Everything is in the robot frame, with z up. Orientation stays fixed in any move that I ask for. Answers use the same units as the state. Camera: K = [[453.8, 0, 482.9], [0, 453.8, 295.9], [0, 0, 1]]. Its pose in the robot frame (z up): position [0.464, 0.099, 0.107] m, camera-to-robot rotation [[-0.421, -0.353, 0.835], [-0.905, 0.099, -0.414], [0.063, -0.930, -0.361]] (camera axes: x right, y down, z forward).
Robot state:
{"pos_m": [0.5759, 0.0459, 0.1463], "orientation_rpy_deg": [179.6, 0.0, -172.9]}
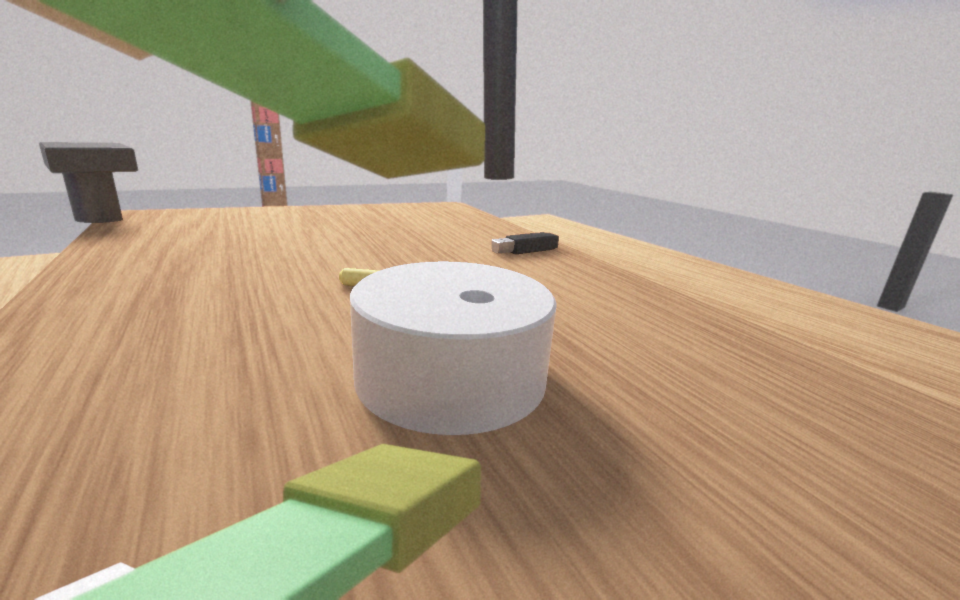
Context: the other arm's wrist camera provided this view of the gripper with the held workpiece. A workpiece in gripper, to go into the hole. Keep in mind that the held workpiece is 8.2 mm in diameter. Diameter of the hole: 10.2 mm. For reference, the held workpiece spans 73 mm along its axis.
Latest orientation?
[179.6, 0.0, -172.9]
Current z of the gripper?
0.1463 m
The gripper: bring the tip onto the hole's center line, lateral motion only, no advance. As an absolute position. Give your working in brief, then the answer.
Now at [0.5759, 0.0459, 0.1463]
Move by [-0.0009, 0.0047, 0.0000]
x: 0.5759 - 0.0009 = 0.5750
y: 0.0459 + 0.0047 = 0.0506
z: 0.1463 + 0.0000 = 0.1463
Answer: [0.5750, 0.0506, 0.1463]
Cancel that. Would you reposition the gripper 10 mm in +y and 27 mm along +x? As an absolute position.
[0.6029, 0.0559, 0.1463]
